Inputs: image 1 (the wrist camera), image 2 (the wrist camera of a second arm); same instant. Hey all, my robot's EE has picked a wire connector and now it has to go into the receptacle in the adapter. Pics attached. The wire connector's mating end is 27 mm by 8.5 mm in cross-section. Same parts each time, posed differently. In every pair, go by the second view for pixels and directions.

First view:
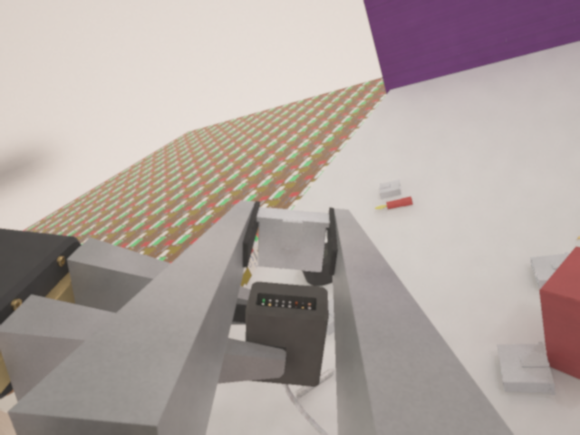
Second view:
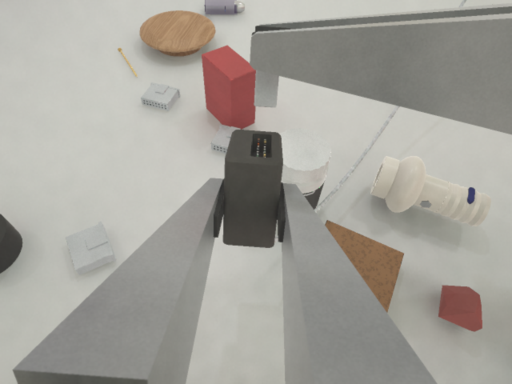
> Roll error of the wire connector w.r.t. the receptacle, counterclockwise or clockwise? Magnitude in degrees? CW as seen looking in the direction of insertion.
0.0°
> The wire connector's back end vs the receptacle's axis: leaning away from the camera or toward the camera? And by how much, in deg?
0.0°
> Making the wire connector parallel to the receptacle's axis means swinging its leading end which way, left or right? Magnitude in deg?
Left, 0.4°
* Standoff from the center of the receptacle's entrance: 20 mm

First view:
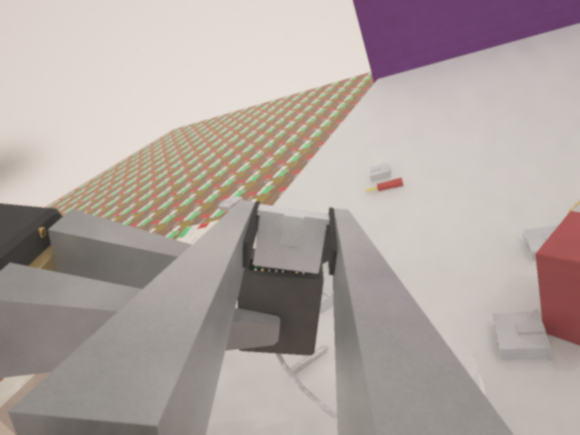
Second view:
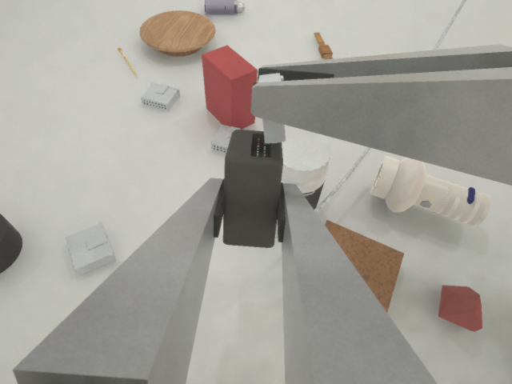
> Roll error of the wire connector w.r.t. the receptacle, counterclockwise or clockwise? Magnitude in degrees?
0.0°
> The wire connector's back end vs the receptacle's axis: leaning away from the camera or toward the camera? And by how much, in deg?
Away, 3.9°
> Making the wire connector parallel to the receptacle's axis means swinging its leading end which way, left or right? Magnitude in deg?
Left, 10.9°
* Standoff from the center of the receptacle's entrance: 4 mm

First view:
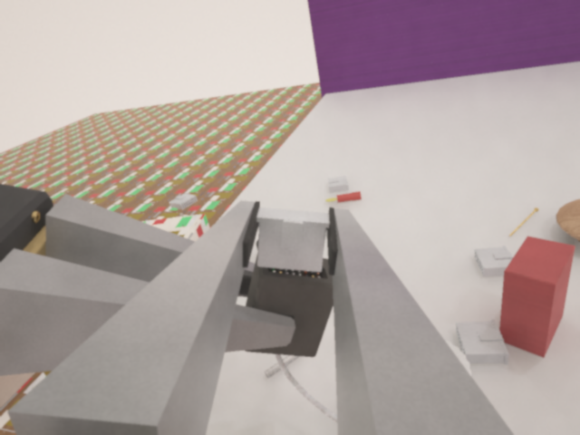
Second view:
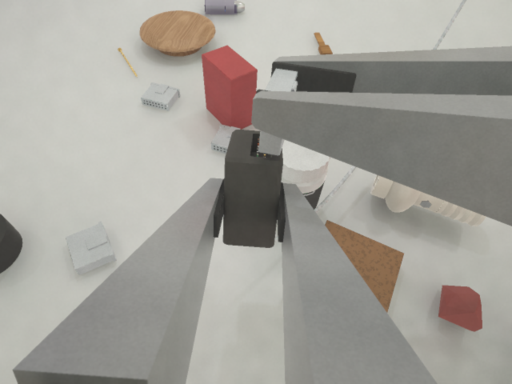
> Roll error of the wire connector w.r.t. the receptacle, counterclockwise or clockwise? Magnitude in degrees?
Clockwise, 9.7°
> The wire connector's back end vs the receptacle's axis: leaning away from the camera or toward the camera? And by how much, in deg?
Toward, 9.4°
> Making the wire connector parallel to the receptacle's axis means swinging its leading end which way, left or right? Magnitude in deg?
Right, 1.0°
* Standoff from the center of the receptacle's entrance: 6 mm
